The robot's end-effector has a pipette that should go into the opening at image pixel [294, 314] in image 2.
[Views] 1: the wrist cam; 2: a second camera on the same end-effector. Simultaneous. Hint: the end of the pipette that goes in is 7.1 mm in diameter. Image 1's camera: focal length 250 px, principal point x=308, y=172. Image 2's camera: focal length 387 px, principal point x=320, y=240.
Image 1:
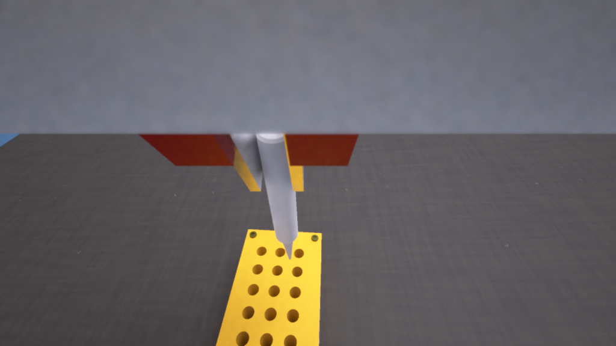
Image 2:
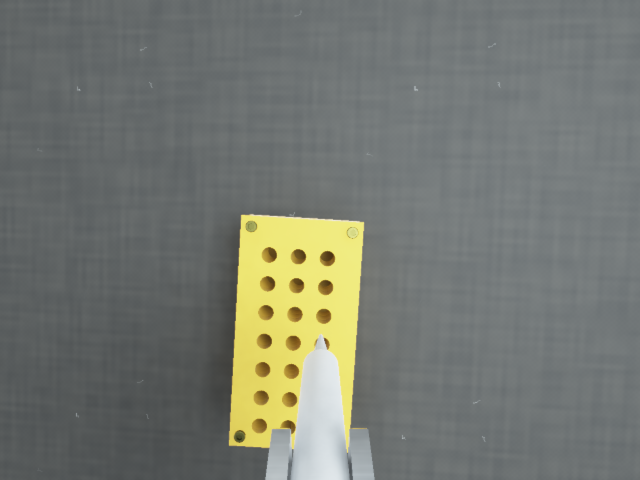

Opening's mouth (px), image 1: x=274, y=290
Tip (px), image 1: x=290, y=258
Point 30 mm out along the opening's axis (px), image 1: x=269, y=271
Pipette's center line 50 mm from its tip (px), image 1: x=283, y=209
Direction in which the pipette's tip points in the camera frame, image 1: [0.00, 0.69, 0.72]
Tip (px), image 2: x=320, y=335
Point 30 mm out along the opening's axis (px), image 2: x=290, y=330
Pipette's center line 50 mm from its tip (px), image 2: x=320, y=397
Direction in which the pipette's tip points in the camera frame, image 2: [0.00, -0.09, 1.00]
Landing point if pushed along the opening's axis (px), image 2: x=320, y=311
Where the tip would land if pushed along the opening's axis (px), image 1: x=293, y=288
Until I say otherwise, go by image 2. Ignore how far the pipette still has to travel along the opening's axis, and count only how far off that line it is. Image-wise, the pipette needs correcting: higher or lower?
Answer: Lower
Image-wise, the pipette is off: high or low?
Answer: High
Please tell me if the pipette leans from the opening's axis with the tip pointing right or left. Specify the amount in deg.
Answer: 0°
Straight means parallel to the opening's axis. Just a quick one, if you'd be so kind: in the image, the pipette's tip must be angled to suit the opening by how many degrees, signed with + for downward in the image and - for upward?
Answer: +3°
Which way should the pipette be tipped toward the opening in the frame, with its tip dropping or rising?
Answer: dropping
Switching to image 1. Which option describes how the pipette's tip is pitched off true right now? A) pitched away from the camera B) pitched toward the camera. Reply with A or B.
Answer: A
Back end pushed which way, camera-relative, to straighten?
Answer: Away from the camera.
